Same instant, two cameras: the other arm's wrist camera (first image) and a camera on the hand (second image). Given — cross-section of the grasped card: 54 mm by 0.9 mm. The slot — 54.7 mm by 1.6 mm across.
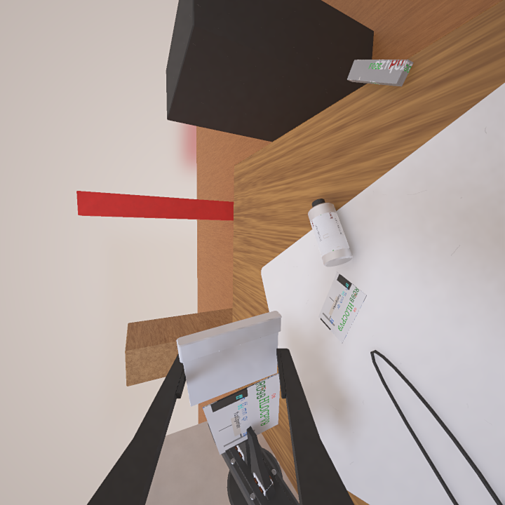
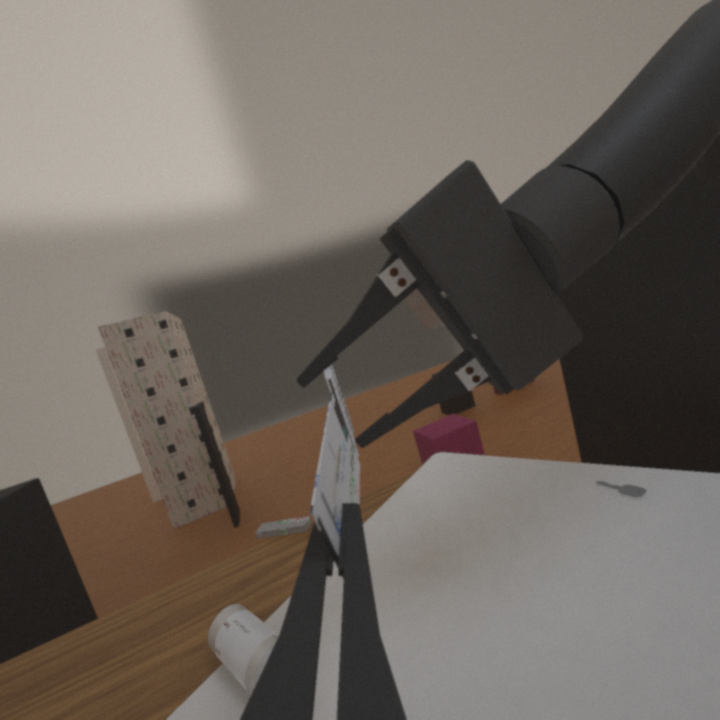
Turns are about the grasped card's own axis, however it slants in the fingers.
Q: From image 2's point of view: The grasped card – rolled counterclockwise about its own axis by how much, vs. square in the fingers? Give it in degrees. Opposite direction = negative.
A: 16

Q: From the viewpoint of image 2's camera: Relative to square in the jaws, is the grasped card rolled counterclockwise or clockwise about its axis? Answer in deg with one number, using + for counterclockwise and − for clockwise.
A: 16

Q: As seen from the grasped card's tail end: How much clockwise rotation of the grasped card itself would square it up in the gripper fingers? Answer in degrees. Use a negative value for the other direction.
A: 16
